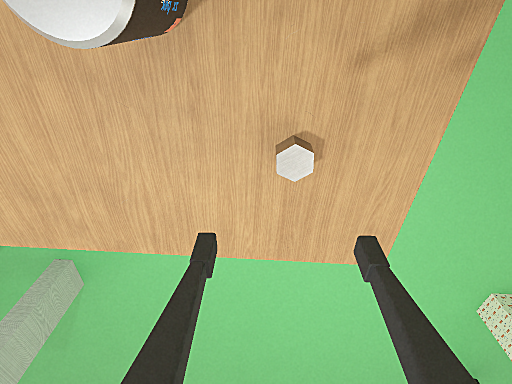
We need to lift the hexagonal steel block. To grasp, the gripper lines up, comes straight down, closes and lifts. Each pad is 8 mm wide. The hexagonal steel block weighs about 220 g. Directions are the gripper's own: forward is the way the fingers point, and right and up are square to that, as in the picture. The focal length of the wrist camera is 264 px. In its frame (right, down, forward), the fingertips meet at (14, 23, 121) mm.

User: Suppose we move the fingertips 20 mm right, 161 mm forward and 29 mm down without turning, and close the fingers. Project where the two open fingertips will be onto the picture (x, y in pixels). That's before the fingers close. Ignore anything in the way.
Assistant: (263, 150) and (325, 150)

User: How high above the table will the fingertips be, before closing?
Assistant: 15 mm

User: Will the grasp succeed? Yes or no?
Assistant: Yes

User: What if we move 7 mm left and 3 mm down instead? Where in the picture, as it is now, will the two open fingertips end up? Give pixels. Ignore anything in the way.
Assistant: (201, 245) and (337, 248)

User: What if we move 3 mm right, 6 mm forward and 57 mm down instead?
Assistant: (231, 303) and (337, 306)

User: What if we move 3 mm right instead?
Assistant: (222, 241) and (360, 244)
